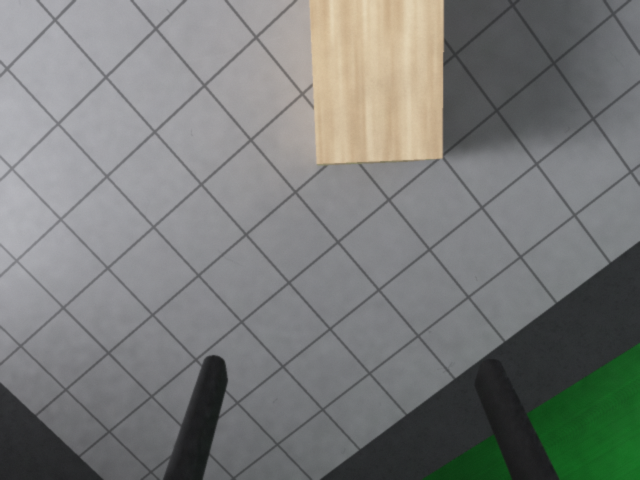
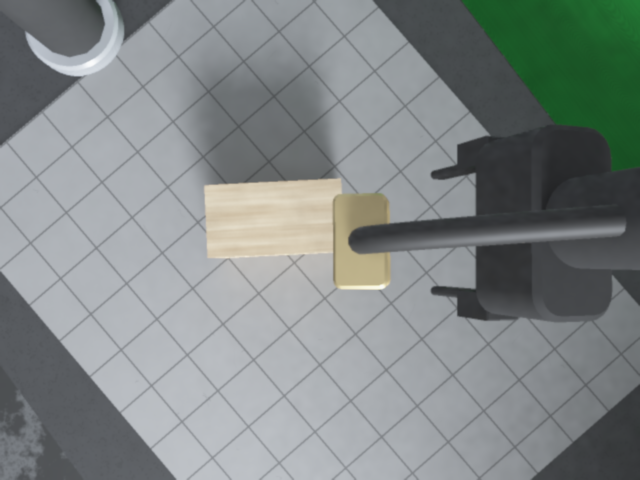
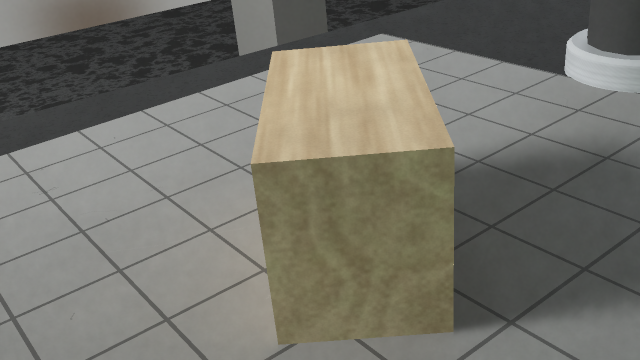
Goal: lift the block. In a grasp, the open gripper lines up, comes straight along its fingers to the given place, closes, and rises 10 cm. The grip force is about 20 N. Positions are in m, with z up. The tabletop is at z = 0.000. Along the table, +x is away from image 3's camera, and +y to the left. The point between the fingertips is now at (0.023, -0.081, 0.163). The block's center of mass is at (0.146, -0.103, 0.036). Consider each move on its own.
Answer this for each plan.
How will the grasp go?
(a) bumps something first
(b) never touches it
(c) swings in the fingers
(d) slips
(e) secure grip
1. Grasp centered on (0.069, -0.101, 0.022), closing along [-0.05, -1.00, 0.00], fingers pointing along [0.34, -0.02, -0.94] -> b
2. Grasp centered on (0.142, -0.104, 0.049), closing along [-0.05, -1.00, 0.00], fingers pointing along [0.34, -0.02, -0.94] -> e
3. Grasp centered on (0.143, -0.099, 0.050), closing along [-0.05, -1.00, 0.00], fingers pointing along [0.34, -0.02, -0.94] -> e
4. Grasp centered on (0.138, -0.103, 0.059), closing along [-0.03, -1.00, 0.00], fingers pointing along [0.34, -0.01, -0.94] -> e
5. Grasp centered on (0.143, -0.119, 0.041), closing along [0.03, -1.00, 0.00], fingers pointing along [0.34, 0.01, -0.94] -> a
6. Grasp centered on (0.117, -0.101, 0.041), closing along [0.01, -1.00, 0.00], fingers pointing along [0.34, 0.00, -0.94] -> e
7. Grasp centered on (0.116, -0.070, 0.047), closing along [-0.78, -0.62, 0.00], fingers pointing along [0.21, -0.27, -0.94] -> a
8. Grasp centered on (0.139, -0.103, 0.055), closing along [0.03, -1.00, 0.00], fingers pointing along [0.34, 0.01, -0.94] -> e
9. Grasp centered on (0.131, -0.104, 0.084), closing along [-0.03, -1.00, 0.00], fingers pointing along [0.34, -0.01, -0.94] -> b
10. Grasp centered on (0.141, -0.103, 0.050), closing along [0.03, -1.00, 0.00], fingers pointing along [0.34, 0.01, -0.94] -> e
